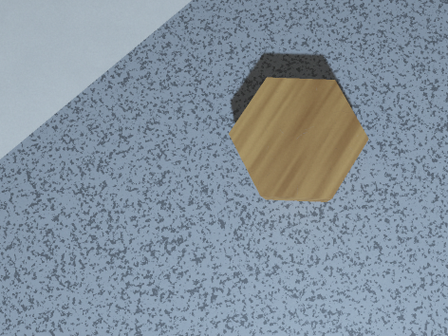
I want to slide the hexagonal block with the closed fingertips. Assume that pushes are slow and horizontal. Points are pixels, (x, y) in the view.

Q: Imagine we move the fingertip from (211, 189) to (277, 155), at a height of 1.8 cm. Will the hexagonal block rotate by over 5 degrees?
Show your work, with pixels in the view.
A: In the view, it goes mostly right.
The center of mass is at (298, 143).
The push's line passes through the center of mass.
Pushing right, through the center of mass, slides it with almost no turn.
Answer: No.
